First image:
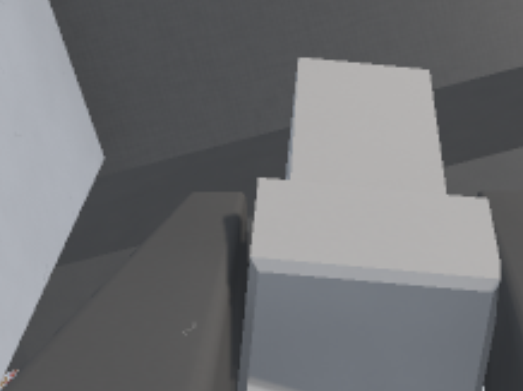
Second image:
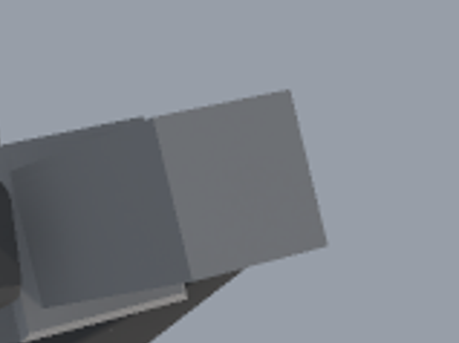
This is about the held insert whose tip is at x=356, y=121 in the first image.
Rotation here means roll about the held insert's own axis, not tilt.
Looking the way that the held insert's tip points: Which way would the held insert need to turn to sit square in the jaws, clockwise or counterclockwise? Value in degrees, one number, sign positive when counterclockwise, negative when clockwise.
6

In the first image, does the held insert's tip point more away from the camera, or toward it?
away

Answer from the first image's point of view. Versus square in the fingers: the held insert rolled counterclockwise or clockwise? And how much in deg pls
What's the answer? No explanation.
6° clockwise

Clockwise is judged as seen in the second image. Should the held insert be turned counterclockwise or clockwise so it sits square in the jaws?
clockwise
